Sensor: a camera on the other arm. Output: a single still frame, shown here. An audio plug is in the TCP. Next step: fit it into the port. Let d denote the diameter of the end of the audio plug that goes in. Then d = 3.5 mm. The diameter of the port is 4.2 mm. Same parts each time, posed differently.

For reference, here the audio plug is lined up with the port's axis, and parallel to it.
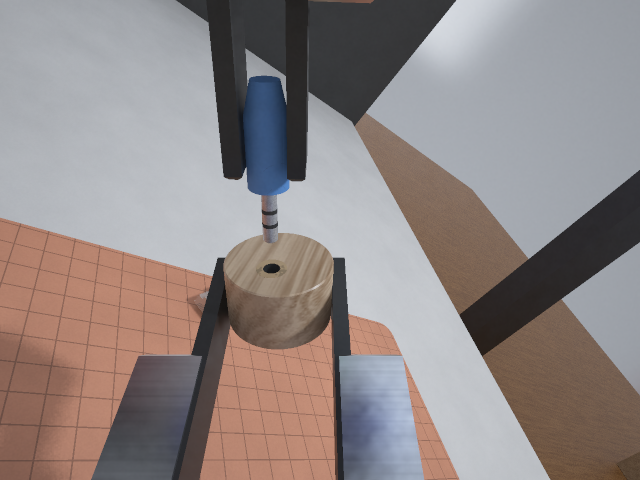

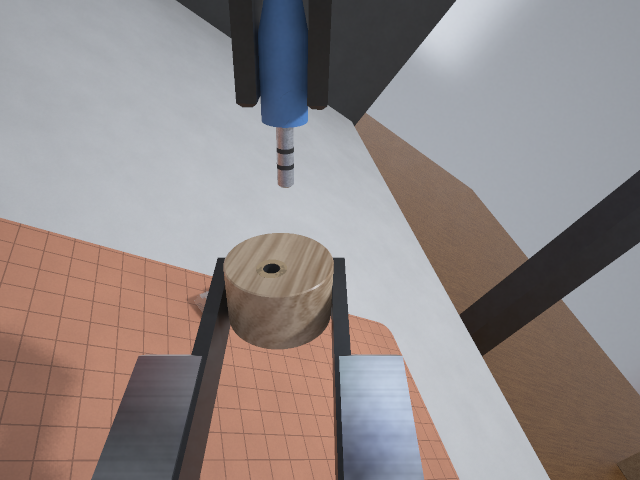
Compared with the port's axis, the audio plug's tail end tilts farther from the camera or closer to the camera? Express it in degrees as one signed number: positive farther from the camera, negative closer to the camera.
0.0
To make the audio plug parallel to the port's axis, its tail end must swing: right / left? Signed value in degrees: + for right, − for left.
0.0
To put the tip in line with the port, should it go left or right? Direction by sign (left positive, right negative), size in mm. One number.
4
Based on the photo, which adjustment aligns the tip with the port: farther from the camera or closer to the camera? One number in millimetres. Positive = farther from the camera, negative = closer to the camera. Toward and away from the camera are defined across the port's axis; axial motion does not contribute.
2
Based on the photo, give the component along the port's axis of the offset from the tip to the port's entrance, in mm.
23 mm

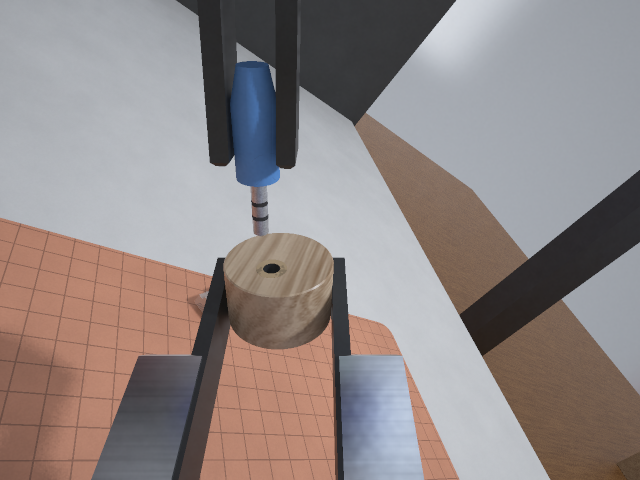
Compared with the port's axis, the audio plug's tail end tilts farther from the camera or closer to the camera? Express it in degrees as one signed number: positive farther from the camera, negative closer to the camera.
-1.0
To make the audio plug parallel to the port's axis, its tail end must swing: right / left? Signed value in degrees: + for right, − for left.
0.1
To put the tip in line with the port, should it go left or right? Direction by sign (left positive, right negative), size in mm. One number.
-2
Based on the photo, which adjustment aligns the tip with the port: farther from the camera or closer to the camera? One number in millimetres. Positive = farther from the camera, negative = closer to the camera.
1
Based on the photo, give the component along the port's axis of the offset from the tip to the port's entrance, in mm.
11 mm

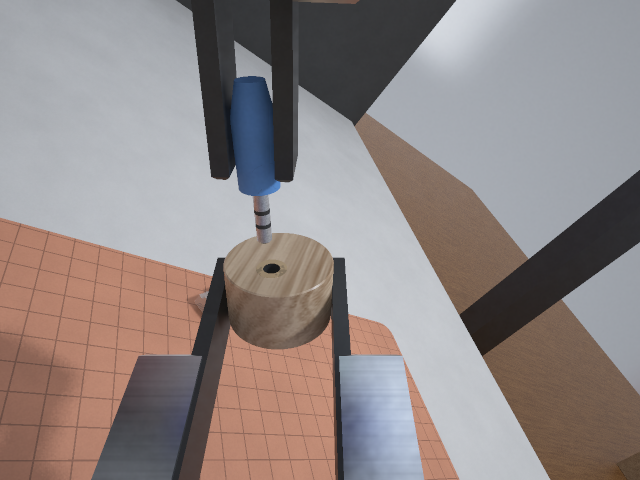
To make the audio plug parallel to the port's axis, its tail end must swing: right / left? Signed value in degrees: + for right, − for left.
2.4
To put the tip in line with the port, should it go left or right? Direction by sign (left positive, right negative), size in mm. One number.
-1
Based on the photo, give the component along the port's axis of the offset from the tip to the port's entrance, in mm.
8 mm

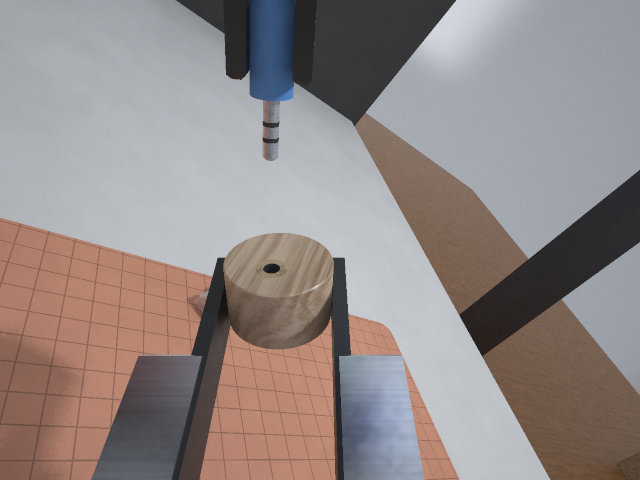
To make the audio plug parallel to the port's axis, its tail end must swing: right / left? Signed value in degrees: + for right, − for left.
-2.9
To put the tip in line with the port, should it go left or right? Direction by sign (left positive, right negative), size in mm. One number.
1
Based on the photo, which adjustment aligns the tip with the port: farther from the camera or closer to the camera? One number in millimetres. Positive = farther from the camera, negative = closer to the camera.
-7
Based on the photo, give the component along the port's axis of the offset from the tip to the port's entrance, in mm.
26 mm
